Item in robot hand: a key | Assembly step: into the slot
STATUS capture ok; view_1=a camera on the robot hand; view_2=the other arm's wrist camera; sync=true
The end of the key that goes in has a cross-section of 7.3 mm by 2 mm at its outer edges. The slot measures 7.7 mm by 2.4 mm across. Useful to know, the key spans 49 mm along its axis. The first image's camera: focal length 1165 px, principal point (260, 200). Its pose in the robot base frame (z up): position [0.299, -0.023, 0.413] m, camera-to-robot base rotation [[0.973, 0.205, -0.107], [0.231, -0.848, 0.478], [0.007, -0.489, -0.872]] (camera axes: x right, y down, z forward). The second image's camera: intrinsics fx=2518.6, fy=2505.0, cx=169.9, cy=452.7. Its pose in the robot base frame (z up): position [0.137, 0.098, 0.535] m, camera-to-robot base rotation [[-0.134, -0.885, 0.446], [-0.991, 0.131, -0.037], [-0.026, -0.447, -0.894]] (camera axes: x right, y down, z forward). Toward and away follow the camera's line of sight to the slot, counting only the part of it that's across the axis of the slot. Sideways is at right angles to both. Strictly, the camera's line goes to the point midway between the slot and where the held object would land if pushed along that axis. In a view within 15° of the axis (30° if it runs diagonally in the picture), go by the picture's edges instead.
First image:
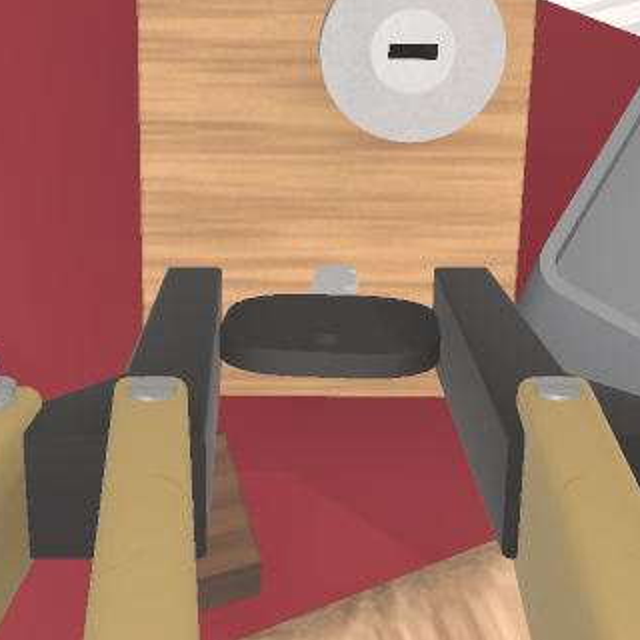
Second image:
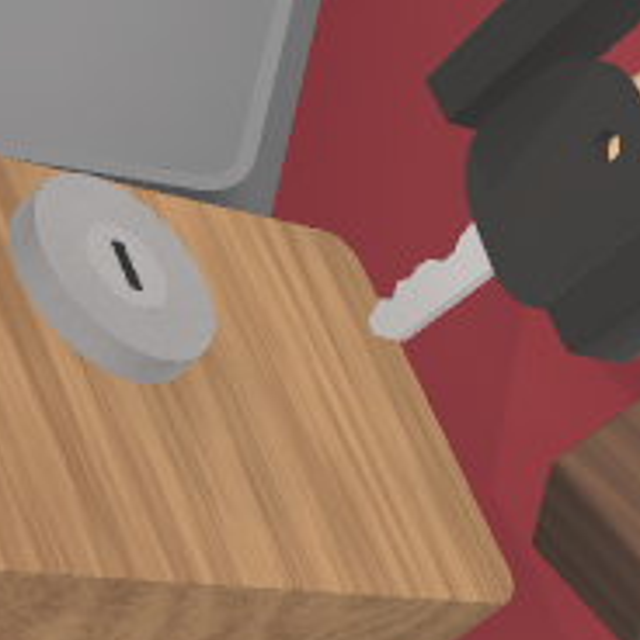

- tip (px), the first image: (340, 270)
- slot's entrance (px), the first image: (413, 51)
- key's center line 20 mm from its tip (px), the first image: (335, 302)
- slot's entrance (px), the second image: (126, 265)
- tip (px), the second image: (375, 327)
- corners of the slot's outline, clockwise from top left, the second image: (109, 239), (122, 242), (144, 291), (130, 288)
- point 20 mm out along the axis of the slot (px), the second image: (231, 167)
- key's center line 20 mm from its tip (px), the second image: (480, 248)
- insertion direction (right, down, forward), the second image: [-0.64, 0.55, 0.54]
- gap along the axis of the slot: 9.0 mm
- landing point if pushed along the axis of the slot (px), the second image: (329, 366)
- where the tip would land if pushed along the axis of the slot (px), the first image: (336, 252)
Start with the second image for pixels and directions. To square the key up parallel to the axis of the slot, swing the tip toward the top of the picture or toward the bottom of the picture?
down
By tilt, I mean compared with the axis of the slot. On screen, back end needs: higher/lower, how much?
Higher, 2°
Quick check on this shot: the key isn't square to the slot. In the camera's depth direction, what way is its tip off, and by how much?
Away from the camera, 8°
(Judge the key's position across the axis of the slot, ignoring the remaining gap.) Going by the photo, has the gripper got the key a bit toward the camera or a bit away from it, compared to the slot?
A bit away from the camera, 22.1 mm.
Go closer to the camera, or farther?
Closer.
